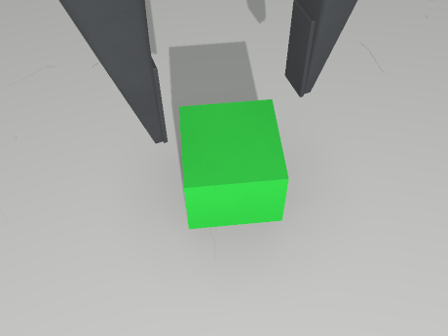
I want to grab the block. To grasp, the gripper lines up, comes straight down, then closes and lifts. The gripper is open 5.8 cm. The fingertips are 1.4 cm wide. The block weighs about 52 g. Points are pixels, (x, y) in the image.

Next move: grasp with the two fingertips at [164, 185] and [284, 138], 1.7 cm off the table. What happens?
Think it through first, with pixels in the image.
Way in: clear.
The fingers overlap it by 1.6 cm from their tips.
Width at the pads: 4.6 cm
Once gripped, the pads press on it about 15° from head-on.
Weight: about 52 g
Center of mass: [230, 163], 0.2 cm horizontally from the middle of where it's gripped
The pads can hold that.
Answer: It's held firmly, and lifts cleanly.
